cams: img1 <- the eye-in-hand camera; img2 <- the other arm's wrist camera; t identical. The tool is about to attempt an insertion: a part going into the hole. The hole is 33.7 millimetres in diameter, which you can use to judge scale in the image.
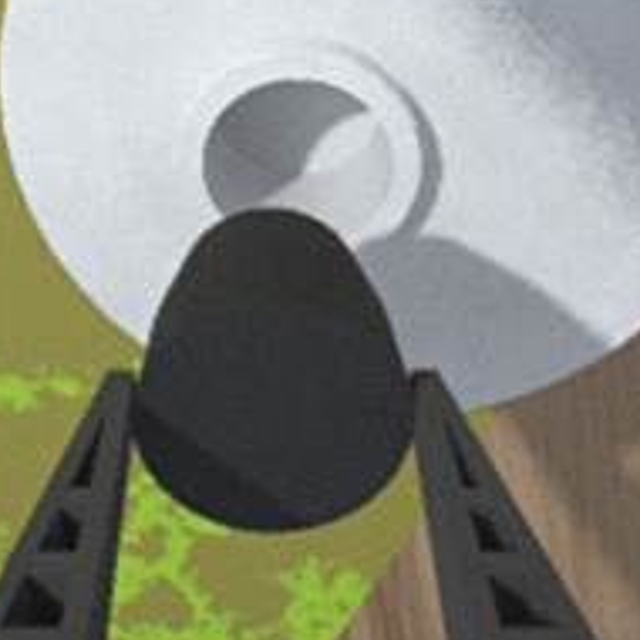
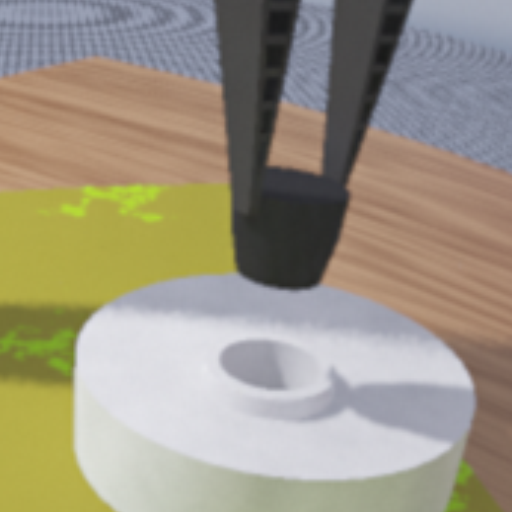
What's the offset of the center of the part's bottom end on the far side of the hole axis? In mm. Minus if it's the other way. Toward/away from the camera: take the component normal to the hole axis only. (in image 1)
+2
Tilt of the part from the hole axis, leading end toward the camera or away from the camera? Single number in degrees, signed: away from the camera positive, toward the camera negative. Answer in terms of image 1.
0
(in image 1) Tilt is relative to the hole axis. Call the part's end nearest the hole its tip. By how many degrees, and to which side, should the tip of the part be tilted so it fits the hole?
2° to the right
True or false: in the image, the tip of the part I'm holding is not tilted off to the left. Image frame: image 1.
False
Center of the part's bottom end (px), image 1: (269, 286)
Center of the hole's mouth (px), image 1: (297, 166)
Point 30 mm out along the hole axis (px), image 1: (296, 261)
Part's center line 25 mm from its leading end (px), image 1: (272, 402)
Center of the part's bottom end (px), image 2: (278, 272)
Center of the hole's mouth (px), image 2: (270, 363)
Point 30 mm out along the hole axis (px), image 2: (281, 279)
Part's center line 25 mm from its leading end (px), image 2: (290, 195)
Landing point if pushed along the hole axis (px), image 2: (265, 369)
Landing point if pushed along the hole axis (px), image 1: (275, 175)
